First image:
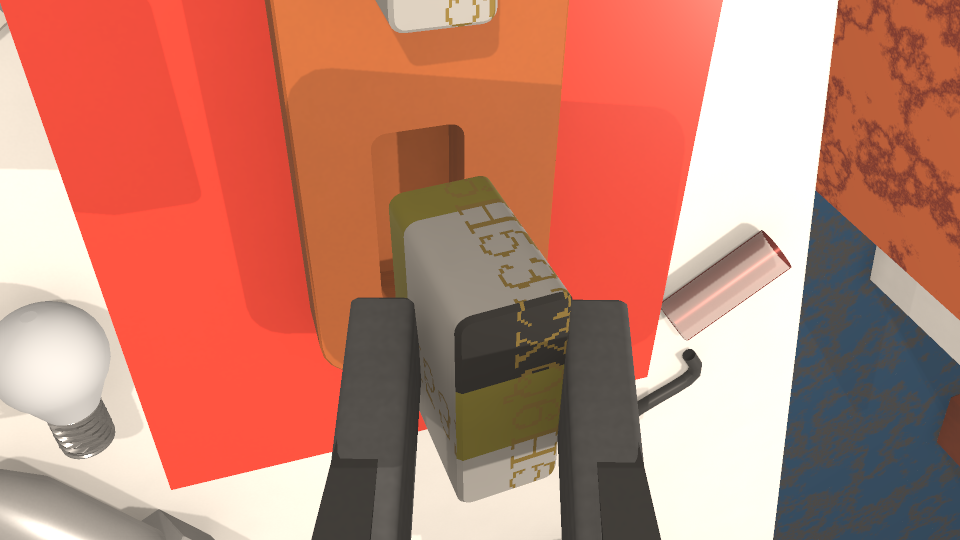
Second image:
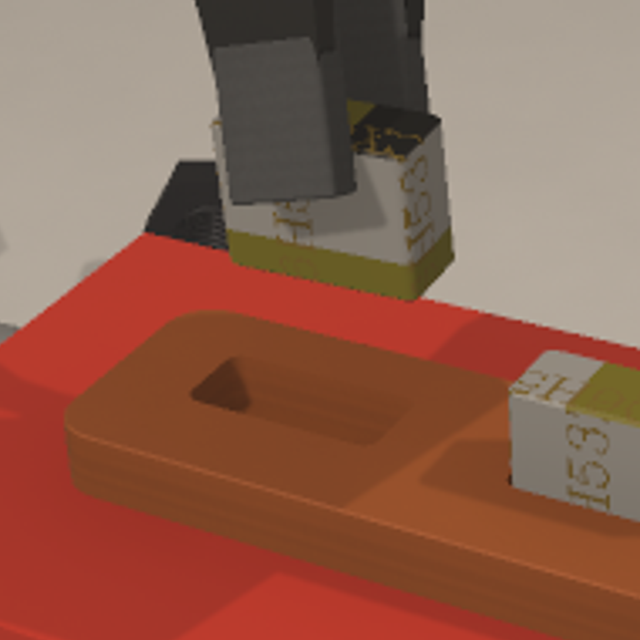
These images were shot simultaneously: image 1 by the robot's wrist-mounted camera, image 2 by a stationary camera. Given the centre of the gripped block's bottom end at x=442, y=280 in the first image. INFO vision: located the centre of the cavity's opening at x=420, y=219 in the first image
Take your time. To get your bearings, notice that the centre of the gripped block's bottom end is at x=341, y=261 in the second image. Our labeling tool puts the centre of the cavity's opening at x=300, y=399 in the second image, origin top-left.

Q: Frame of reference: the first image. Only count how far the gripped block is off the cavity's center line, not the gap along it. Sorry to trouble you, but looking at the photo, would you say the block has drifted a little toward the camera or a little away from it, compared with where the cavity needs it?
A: toward
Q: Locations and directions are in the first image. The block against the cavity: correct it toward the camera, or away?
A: away
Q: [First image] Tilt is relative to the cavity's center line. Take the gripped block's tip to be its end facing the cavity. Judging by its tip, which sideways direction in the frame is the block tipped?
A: Left
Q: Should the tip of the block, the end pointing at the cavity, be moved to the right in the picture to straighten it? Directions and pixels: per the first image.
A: Yes
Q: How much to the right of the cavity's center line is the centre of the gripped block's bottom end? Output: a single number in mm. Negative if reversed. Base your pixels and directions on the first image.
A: -0.8
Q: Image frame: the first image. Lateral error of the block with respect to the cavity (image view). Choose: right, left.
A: Left
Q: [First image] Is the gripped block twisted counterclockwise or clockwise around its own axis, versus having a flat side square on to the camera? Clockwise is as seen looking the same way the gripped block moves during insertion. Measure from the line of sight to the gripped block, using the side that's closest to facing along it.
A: Clockwise
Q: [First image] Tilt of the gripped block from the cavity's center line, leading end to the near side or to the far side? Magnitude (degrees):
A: 2 degrees to the near side
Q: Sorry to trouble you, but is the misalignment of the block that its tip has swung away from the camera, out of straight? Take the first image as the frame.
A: No
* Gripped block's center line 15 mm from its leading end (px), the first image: x=487, y=364
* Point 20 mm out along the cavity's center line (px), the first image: x=460, y=306
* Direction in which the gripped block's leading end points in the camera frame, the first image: [-0.37, -0.60, 0.71]
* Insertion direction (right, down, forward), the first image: [-0.31, -0.61, 0.73]
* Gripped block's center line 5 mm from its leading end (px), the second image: x=337, y=229
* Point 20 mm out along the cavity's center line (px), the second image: x=290, y=272
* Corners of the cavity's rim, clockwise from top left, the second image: x=183, y=397, x=234, y=353, x=419, y=401, x=371, y=448
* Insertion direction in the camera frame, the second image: [0.09, 0.88, 0.46]
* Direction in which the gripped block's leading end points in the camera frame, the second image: [0.14, 0.86, 0.49]
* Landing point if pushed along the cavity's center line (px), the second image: x=351, y=399
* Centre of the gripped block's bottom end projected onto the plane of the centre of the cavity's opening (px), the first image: x=399, y=185
